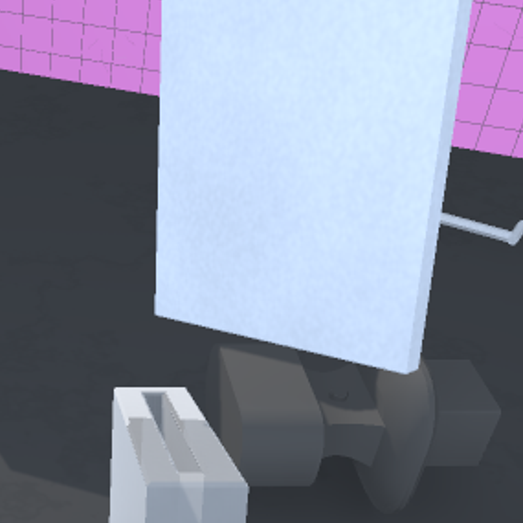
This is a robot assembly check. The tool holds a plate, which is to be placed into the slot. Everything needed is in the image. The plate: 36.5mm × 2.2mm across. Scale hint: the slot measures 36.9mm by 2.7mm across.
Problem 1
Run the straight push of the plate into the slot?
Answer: No. Tilt the plate's back end 5° further from the camera, pivoting on its tip. Twist it 39° clockwise, as seen from its back end. Shift the plate 11.5 mm to the left and 0.8 mm further from the camera. Then slide it straight in.
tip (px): (272, 340)
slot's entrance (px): (170, 426)
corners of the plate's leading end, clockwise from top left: (155, 315), (167, 312), (417, 370), (405, 375)
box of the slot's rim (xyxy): [143, 392, 204, 471]
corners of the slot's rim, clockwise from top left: (143, 392), (162, 392), (204, 471), (179, 471)
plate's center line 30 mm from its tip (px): (294, 56)
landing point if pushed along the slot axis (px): (264, 433)
